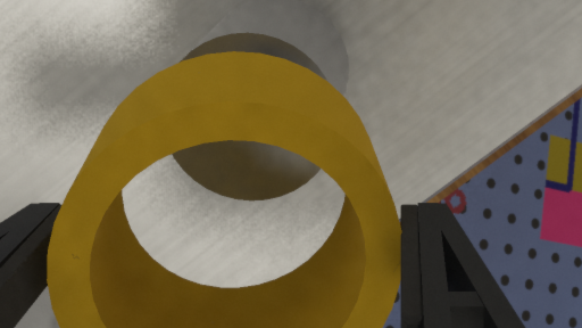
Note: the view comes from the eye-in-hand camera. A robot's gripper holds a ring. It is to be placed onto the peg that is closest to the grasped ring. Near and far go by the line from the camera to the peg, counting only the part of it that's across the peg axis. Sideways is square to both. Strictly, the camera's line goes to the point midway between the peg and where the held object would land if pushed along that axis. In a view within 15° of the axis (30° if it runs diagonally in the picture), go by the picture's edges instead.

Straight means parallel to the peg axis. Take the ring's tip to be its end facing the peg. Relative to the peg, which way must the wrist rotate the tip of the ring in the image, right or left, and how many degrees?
Right, 9 degrees
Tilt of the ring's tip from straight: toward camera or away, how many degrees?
Away, 5°
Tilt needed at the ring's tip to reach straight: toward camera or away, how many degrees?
Toward, 5°
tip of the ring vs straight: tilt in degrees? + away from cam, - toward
+5°
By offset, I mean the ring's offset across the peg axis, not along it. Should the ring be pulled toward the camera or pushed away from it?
pulled
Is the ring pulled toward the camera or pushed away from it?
pushed
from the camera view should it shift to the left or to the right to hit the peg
to the left
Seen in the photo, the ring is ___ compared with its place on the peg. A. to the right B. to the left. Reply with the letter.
A
